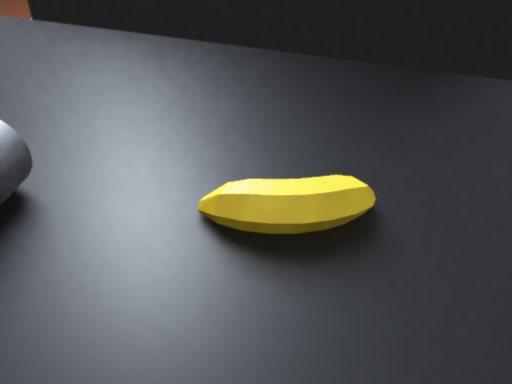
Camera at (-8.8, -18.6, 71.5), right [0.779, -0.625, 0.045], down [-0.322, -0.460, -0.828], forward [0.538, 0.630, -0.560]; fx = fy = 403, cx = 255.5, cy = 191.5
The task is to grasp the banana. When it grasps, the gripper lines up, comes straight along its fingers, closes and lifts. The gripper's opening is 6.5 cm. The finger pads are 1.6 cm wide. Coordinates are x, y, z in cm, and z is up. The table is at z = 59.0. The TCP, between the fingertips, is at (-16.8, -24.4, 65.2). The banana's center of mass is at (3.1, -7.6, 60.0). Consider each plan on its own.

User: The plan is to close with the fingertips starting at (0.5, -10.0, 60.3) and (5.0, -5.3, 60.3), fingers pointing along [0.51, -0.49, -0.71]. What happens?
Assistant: It's held firmly, and lifts cleanly.

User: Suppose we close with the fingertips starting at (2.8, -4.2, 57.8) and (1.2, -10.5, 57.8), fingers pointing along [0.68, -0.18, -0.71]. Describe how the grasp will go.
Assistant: A finger hits the table on the way in.

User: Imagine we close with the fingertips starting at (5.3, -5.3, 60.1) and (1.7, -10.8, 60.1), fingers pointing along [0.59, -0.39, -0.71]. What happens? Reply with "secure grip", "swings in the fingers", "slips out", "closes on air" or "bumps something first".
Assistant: secure grip

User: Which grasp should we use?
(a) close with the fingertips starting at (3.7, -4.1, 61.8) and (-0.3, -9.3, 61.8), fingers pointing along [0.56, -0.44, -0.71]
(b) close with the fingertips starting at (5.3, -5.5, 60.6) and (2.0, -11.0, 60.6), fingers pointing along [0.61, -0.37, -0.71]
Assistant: (b)

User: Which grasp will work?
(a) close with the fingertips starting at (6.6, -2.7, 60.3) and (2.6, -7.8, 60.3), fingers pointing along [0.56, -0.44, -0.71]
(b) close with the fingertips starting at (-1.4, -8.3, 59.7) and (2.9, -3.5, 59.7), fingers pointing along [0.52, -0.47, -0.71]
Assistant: (b)

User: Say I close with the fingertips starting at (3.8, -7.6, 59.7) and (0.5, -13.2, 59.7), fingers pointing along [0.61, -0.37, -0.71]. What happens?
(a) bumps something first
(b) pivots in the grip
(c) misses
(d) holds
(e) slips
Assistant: a

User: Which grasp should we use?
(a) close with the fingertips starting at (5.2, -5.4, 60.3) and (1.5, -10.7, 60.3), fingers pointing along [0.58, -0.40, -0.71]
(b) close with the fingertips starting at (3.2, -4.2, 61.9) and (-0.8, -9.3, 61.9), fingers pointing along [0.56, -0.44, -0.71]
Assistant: (a)
